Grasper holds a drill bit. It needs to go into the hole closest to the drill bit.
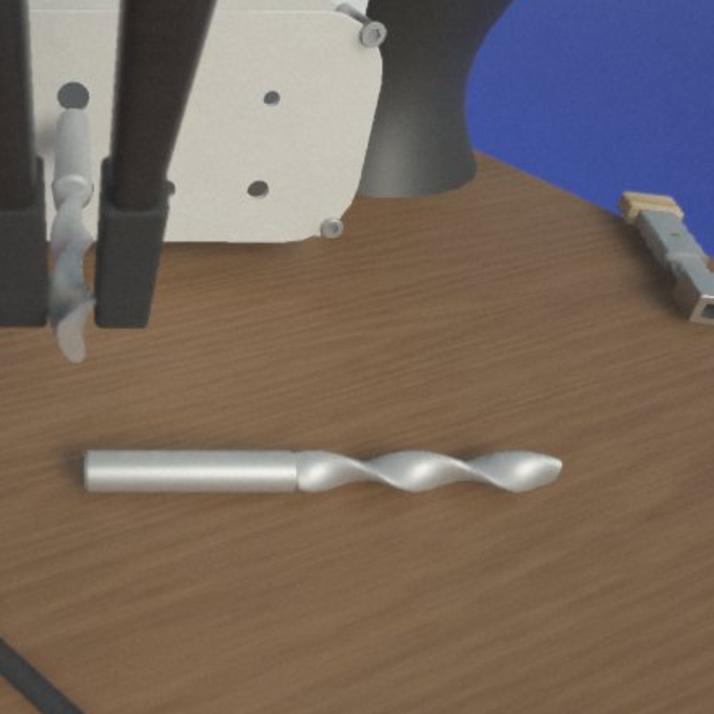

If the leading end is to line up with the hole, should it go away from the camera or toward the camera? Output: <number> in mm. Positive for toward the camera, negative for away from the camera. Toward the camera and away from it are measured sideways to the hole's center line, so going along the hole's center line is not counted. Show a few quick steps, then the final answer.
Leading end at (73, 123), hole at (73, 98)
Gap along the axis ≈ 10.1 mm
Pushed straight in, it lands at (73, 110)
Its miss has a component of 12.2 px away from the camera
Scale that way ≈ 3.64 px/mm
Offset = 12.2 / 3.64 = 3.4 mm
So: +3.4
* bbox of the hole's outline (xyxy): [56, 81, 89, 113]
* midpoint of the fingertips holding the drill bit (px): (71, 302)
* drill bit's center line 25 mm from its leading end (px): (72, 160)
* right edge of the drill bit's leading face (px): (86, 123)
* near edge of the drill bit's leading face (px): (73, 110)
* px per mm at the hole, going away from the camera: 3.7
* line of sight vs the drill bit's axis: 20°
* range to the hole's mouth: 21.8 cm
